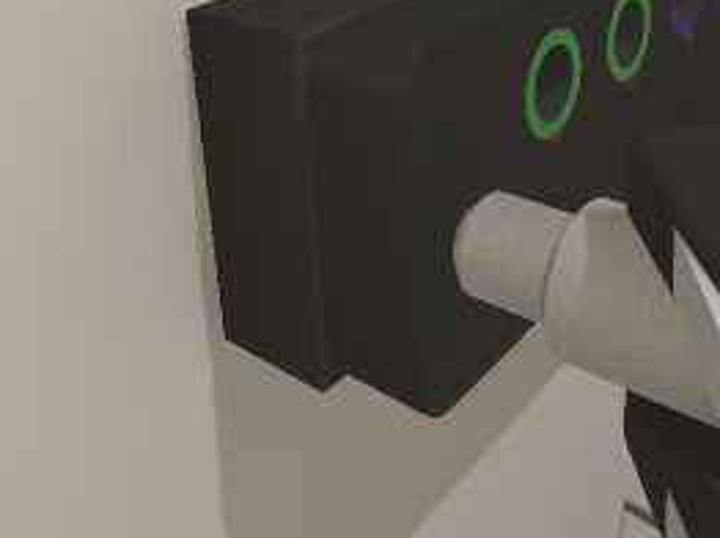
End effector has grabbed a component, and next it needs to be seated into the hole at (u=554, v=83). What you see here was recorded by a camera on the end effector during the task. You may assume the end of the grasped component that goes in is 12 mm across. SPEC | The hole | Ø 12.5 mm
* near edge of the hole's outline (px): (536, 75)
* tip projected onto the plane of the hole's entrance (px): (393, 209)
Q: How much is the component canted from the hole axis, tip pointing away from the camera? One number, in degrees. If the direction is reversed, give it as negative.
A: 0.0
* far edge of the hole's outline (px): (570, 90)
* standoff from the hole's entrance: 12 mm
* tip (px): (474, 238)
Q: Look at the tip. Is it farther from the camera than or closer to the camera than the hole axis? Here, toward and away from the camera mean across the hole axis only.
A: closer
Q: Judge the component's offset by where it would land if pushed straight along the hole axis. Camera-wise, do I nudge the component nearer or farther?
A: farther
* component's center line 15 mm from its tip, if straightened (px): (593, 281)
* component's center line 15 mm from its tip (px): (593, 281)
